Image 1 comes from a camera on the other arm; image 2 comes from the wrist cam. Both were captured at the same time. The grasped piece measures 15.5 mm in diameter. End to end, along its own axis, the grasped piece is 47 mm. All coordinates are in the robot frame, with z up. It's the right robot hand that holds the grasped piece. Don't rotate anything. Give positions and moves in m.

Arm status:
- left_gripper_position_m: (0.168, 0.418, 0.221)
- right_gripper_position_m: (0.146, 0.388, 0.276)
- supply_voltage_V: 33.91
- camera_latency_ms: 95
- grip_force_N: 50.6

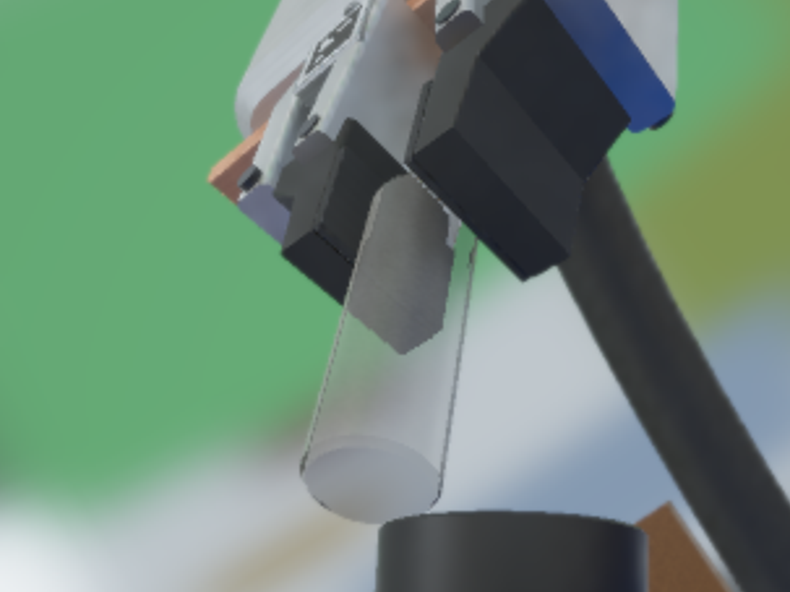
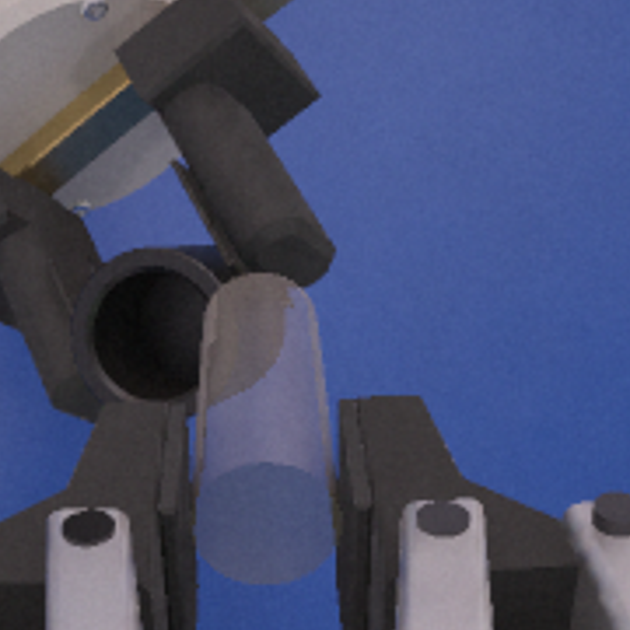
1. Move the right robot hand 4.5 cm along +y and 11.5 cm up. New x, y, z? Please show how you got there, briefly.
Now at (0.146, 0.388, 0.276)
Move by (0.000, 0.045, 0.115)
x: 0.146 + 0.000 = 0.146
y: 0.388 + 0.045 = 0.433
z: 0.276 + 0.115 = 0.391
Answer: (0.146, 0.433, 0.391)
